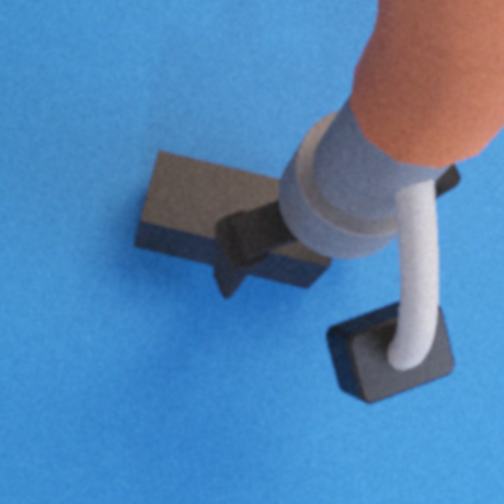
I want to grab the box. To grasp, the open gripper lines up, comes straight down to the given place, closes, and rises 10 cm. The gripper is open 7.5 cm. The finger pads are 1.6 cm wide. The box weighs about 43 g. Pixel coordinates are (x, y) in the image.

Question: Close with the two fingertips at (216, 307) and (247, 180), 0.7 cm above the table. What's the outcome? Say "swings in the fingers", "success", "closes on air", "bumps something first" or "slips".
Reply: success
